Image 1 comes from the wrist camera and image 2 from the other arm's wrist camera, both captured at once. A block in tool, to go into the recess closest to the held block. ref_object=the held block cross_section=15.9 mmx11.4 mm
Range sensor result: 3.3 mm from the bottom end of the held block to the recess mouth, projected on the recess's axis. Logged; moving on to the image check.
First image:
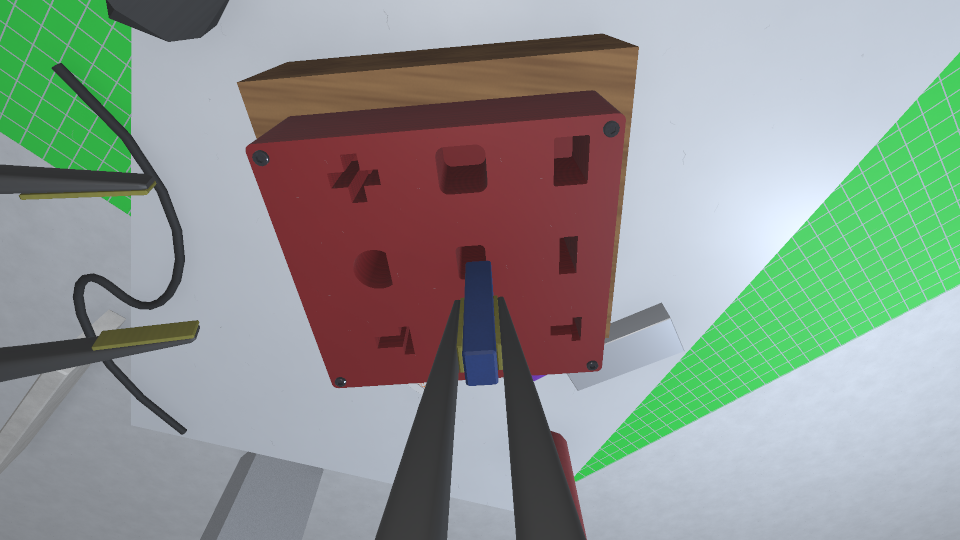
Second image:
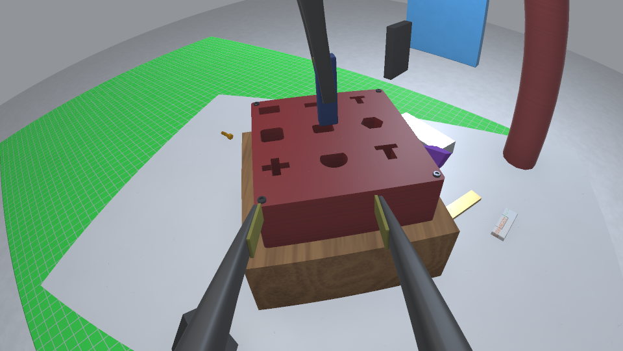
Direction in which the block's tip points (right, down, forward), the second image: [0.06, 0.75, 0.66]

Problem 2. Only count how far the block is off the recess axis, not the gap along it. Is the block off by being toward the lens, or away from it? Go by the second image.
Away from the lens, 4.0 mm.
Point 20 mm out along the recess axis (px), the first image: (471, 288)
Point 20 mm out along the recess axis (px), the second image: (322, 107)
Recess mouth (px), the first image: (471, 262)
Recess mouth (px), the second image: (323, 128)
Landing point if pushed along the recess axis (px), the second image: (328, 125)

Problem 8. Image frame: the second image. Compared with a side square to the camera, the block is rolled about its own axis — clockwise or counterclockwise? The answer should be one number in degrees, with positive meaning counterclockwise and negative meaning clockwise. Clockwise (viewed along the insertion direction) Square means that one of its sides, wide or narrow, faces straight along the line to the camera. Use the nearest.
10
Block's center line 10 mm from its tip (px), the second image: (327, 112)
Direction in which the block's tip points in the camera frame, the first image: [-0.01, -0.52, 0.85]
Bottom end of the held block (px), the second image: (327, 122)
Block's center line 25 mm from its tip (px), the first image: (479, 307)

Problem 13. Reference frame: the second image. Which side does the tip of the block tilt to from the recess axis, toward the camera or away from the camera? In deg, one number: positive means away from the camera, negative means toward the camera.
0

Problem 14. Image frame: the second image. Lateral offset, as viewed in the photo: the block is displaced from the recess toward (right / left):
Right

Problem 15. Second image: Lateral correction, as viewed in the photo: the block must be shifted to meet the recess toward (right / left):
Left
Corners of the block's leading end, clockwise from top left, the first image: (467, 262), (488, 261), (491, 287), (470, 288)
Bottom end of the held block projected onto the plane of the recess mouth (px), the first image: (479, 271)
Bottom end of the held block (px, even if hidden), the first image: (479, 275)

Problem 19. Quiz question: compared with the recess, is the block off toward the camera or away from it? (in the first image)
Away from it

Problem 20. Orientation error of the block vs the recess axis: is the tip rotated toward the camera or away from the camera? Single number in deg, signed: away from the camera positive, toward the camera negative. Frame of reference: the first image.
1
